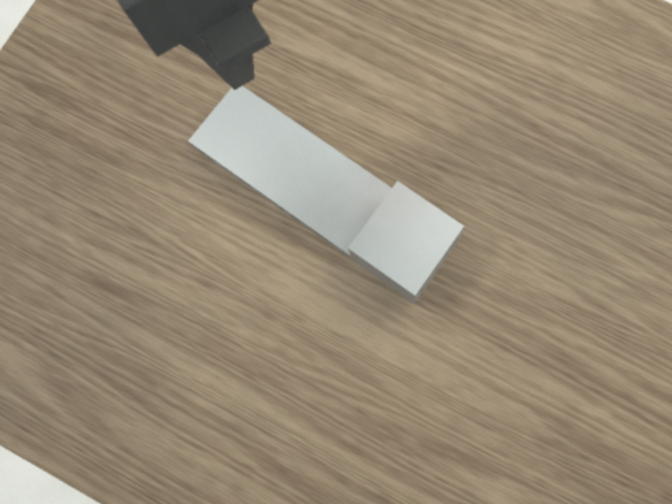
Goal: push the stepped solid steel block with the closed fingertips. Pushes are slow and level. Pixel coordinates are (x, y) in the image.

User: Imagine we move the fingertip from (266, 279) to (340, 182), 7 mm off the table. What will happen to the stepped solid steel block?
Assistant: It slides, and turns clockwise by about 30° (seen from above).
